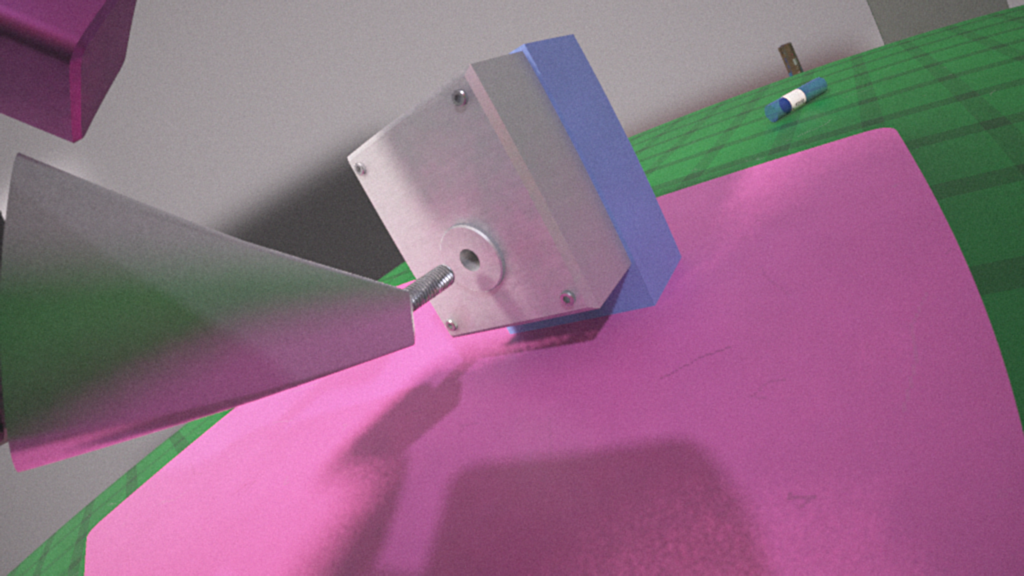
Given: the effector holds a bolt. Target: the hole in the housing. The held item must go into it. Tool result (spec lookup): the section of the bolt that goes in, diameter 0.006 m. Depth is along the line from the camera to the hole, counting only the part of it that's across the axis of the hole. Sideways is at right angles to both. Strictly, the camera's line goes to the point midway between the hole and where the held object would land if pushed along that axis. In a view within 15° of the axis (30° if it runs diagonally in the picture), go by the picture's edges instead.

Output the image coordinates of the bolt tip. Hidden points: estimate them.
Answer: (446, 274)

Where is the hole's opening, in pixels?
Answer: (469, 260)

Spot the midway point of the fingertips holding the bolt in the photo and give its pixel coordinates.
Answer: (388, 324)

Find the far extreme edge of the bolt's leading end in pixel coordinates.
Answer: (440, 279)

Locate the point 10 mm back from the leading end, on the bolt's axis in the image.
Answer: (420, 292)

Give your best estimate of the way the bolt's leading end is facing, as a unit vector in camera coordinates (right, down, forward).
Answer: [0.53, -0.43, 0.73]

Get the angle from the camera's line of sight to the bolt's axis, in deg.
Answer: 48

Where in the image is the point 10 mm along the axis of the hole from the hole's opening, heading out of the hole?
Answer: (446, 278)

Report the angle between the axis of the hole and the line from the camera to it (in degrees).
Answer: 47

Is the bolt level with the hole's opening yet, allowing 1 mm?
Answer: no

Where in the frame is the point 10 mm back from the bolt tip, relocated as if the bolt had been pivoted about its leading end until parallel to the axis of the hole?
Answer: (420, 294)

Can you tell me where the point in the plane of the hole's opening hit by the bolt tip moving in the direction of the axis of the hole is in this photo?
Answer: (467, 257)

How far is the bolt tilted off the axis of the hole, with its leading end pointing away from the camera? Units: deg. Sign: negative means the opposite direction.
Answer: +2

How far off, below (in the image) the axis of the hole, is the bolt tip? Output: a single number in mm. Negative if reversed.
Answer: -0.9

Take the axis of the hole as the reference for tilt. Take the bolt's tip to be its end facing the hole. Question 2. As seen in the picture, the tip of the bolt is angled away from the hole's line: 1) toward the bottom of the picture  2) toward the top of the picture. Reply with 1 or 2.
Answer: 1
